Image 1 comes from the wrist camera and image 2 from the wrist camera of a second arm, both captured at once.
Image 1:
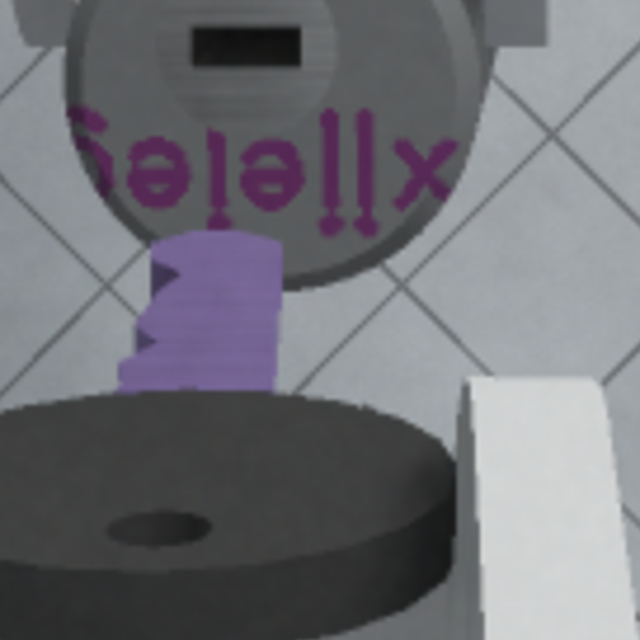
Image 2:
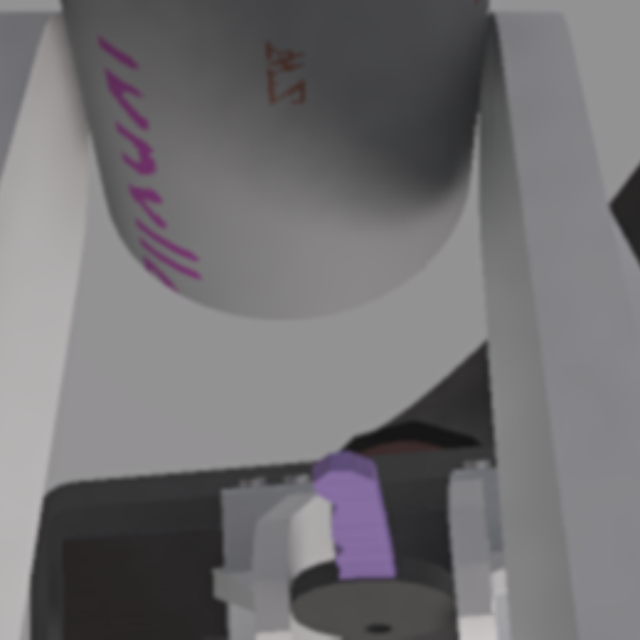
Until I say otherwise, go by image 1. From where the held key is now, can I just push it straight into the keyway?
Not yet. Swing the held key's back end 6 degrees left, pivoting on its tip. Move the held key 5.4 mm left and 1.7 mm toward the top of the picture. Then push it straight in.
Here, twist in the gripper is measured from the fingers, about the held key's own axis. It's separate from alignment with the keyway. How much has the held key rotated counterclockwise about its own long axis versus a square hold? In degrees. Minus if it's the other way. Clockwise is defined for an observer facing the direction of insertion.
2
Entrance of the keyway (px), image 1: (246, 47)
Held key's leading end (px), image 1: (216, 250)
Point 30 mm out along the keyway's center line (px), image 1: (184, 129)
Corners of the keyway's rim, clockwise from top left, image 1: (190, 26), (301, 25), (302, 68), (191, 68)
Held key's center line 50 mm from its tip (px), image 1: (161, 569)
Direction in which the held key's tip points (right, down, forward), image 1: [0.00, -0.30, 0.95]
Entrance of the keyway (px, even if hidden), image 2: (269, 202)
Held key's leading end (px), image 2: (339, 461)
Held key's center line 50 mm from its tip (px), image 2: (378, 616)
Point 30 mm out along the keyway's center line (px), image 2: (283, 372)
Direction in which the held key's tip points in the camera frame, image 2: [-0.10, -0.65, -0.76]
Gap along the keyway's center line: 54.4 mm
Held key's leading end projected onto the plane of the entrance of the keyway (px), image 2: (334, 184)
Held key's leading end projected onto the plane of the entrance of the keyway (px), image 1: (320, 71)
